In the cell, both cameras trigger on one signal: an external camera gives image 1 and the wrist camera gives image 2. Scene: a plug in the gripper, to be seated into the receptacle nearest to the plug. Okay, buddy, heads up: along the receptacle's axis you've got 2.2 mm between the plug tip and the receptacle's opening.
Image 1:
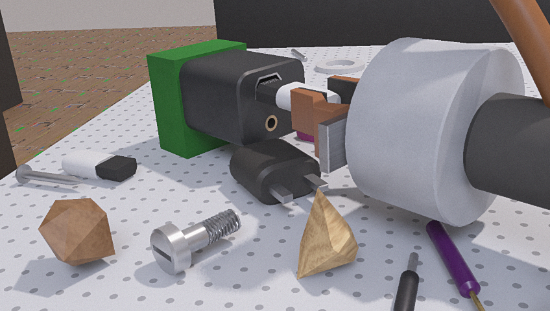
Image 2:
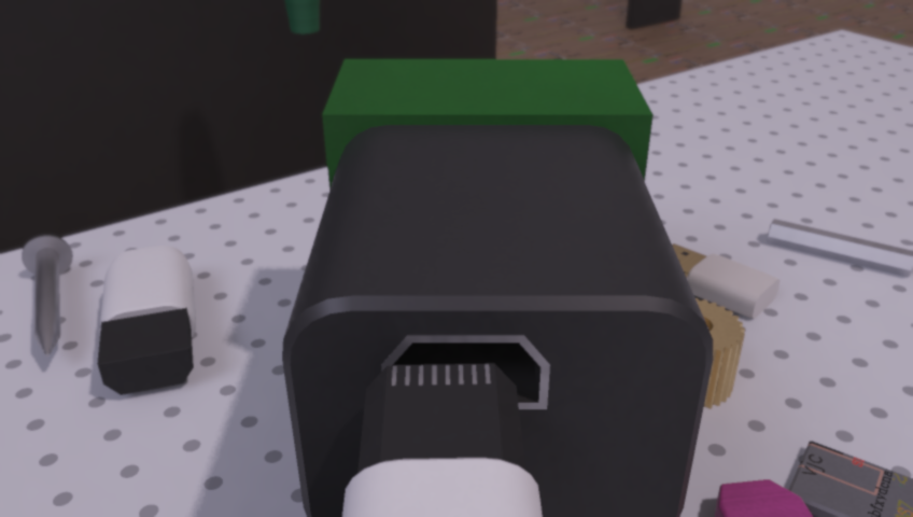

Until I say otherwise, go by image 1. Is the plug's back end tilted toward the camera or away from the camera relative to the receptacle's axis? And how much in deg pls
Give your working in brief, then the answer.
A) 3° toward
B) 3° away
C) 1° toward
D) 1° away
Tip at (267,88)
10 mm back along its center line: (279,92)
If it were straight, that would be at (279,91)
The difference has a component of 0.6 px away from the camera
At about 1.18 px/mm, that's 0.6 / 1.18 = 0.5 mm
Its back end leans asin(0.5 / 10) = 3° that way, so its tip points toward the camera
Answer: B
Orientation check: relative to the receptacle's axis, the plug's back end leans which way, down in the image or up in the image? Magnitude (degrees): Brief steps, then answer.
Tip at (267,88)
10 mm back along its center line: (279,92)
If it were straight, that would be at (279,91)
The difference has a component of 0.7 px down in the image
At about 1.7 px/mm, that's 0.7 / 1.7 = 0.4 mm
Its back end leans asin(0.4 / 10) = 2° that way, so its tip points up in the image
Answer: down, 2°
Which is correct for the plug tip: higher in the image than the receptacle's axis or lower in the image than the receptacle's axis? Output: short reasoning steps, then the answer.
Tip at (267,88), receptacle at (268,85)
Gap along the axis ≈ 2.2 mm
Pushed straight in, it lands at (265,88)
Its miss has a component of 3.9 px down in the image
Scale that way ≈ 1.66 px/mm
Offset = 3.9 / 1.66 = 2.3 mm
Answer: lower
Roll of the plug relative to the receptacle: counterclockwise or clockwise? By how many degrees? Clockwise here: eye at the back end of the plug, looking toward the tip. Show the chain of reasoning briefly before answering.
Across its tip, its midline runs from (267,80) to (267,96)
Matched to the receptacle, that would run from (267,80) to (267,96)
So it's rolled about 0°
Answer: 0°
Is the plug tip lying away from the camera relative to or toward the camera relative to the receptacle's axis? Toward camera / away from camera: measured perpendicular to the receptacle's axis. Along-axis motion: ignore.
toward
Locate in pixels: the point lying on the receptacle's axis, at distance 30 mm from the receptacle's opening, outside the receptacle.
(304,92)
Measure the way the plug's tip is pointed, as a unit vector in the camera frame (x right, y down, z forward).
[-0.71, -0.28, 0.64]
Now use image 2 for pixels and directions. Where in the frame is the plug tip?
(441,391)
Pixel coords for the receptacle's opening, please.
(465,373)
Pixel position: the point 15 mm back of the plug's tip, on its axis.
(442,480)
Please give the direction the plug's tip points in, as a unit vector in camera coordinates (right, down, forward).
[-0.03, -0.57, 0.82]
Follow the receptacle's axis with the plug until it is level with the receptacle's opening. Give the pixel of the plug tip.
(441,380)
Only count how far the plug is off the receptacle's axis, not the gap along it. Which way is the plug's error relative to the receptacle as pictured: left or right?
Left
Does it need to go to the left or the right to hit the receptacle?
right
